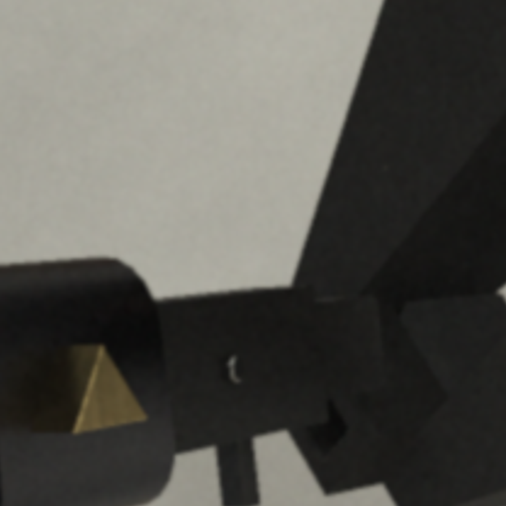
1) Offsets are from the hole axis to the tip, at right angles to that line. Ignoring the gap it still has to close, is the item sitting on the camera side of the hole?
Yes
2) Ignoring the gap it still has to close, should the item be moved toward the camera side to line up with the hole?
No
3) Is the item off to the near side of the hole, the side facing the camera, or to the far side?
near
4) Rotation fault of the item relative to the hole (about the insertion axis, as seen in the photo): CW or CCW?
CW
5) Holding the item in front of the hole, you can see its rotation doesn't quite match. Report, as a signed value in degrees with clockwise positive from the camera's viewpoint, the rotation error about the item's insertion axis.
+36.2 degrees
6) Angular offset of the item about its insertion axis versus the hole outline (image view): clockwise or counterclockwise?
clockwise
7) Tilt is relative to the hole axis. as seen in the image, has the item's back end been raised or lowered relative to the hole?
it's been lowered.
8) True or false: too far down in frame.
False
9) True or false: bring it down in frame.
True
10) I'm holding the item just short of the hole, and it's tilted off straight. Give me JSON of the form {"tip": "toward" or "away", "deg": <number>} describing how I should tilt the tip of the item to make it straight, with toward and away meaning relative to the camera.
{"tip": "toward", "deg": 7.7}
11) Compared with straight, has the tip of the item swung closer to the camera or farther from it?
farther
